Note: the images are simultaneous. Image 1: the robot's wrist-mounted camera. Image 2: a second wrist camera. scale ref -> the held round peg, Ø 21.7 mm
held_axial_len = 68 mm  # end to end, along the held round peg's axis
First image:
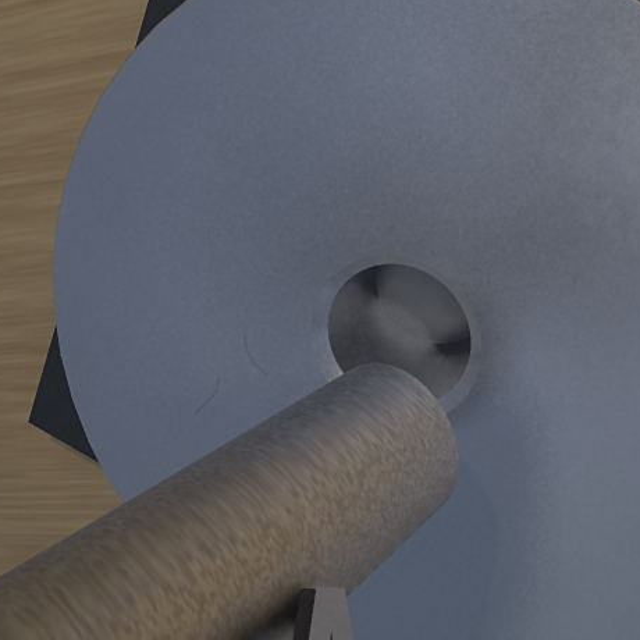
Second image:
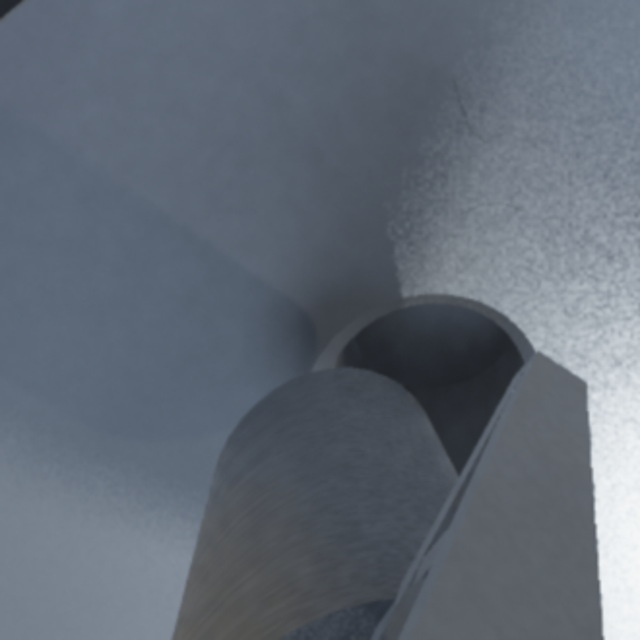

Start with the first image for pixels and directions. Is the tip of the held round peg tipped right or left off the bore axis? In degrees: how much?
Right, 19°
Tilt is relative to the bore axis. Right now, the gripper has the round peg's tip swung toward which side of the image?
Right
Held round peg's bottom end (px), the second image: (328, 479)
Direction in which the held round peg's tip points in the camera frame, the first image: [0.56, -0.13, 0.81]
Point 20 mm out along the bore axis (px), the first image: (350, 400)
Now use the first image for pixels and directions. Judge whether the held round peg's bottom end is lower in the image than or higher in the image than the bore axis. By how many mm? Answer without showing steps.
Lower, 8 mm
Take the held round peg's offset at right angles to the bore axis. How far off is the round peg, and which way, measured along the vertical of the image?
8 mm toward the bottom
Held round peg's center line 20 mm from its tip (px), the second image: (334, 539)
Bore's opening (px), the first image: (394, 340)
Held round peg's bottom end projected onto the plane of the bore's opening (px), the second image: (346, 407)
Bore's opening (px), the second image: (426, 406)
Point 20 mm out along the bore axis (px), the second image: (414, 508)
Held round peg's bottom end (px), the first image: (391, 439)
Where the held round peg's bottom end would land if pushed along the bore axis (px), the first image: (417, 392)
